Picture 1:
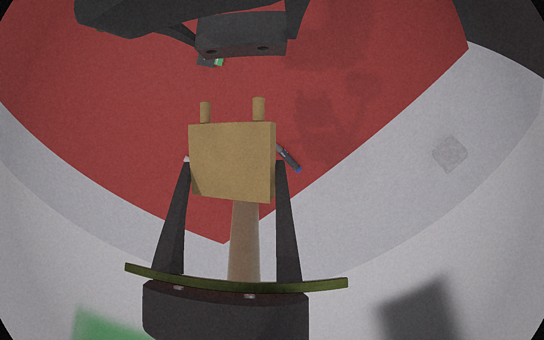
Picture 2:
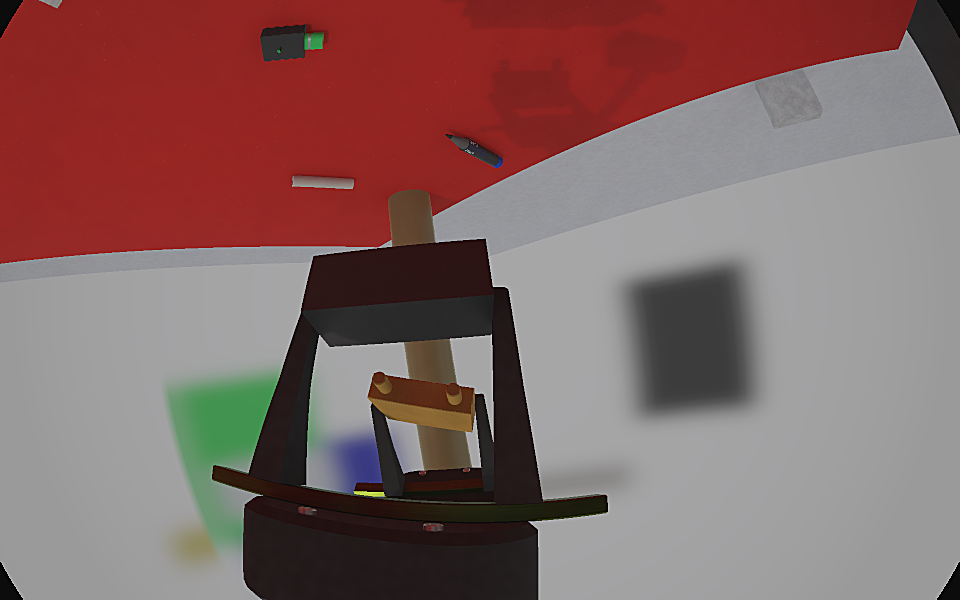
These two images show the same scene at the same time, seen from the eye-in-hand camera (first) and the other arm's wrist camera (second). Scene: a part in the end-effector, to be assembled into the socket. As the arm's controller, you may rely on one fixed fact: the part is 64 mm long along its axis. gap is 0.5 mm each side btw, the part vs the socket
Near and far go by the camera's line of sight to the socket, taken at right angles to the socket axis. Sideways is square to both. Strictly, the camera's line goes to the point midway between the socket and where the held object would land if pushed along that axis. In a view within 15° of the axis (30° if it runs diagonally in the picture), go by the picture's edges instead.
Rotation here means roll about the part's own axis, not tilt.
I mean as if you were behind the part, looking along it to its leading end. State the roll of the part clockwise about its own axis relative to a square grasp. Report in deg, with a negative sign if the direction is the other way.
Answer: -12.8
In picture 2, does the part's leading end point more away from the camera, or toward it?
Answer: Toward
